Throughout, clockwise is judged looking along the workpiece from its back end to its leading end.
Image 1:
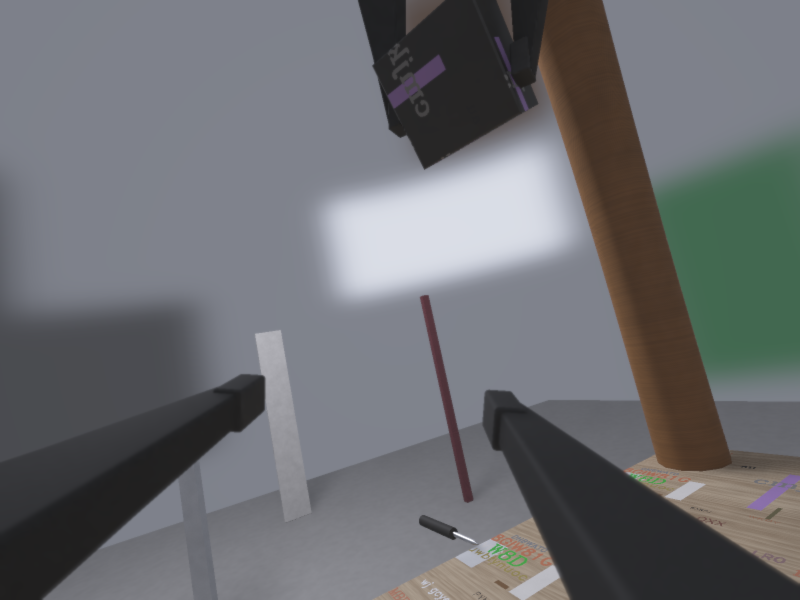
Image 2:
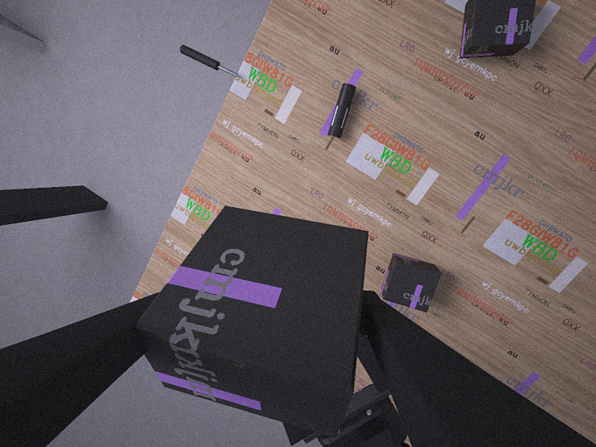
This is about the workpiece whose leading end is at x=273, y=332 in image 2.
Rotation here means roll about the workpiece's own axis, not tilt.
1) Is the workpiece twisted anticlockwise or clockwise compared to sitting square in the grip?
clockwise
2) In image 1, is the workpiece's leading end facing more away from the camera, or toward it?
toward
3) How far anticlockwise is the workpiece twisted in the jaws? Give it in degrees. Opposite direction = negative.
-10
